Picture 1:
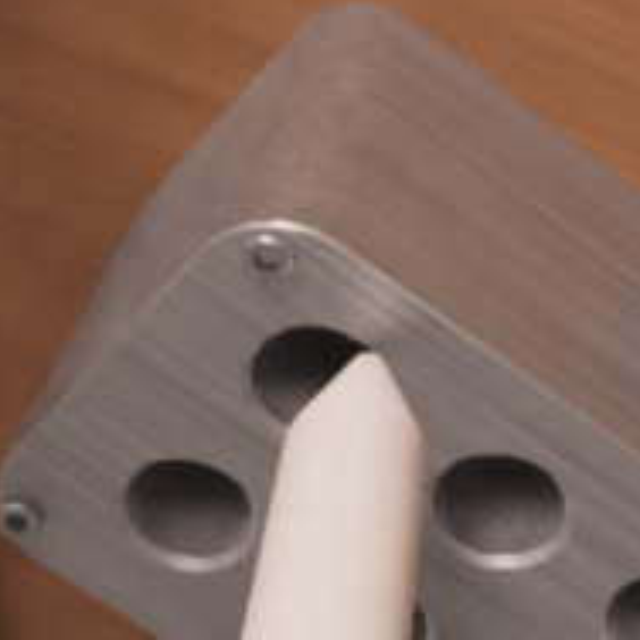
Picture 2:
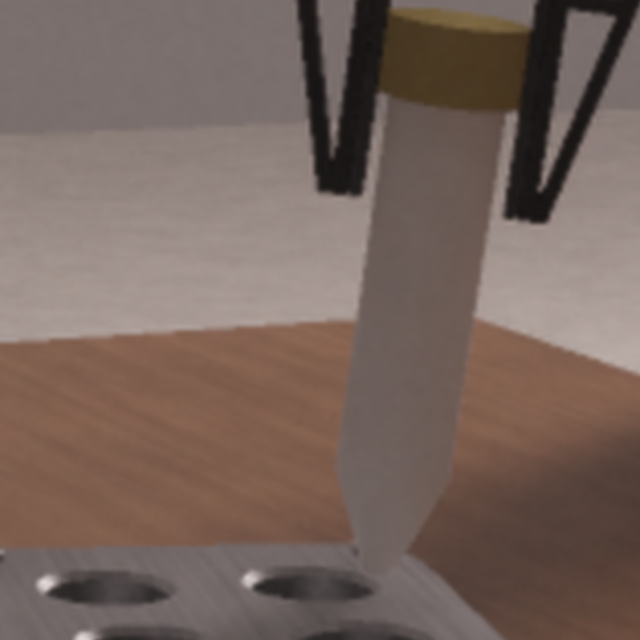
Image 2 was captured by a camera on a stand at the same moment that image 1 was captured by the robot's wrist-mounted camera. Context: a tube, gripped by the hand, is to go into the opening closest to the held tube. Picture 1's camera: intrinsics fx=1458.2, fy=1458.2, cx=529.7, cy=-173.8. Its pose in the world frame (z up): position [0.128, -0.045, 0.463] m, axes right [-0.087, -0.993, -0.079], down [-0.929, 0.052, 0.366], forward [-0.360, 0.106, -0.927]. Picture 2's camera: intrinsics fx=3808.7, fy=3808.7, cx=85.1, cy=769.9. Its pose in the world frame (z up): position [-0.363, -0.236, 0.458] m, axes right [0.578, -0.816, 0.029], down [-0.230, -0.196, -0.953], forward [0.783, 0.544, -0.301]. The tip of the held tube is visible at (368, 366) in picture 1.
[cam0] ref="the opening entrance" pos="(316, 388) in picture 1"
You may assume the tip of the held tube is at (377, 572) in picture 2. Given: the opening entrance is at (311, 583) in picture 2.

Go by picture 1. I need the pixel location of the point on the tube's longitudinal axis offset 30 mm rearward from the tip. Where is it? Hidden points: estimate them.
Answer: (332, 604)

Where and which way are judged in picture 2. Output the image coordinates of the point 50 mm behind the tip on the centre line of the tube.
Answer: (438, 161)

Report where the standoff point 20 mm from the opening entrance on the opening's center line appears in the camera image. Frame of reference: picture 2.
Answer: (319, 421)

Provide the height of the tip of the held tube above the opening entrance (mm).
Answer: 2 mm

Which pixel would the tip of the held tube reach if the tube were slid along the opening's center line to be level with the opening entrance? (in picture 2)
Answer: (376, 586)

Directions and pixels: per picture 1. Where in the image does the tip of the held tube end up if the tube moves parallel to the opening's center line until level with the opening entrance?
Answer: (371, 355)

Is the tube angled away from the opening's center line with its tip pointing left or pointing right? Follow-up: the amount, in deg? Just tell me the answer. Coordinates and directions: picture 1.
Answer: Left, 4°

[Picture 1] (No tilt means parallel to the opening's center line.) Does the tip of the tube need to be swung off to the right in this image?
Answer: Yes.

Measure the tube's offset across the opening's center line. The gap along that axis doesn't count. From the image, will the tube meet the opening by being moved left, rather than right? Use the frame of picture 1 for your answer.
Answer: Yes

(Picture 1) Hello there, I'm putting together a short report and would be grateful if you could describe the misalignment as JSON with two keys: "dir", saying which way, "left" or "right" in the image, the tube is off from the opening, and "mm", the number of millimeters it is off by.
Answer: {"dir": "right", "mm": 5}

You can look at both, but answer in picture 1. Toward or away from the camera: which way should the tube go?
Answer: Away from the camera

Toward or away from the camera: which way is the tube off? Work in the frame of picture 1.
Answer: Toward the camera

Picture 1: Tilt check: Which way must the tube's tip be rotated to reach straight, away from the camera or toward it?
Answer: The tip must be rotated 4° toward the camera.

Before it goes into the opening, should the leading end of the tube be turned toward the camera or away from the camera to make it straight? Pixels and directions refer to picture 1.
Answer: toward
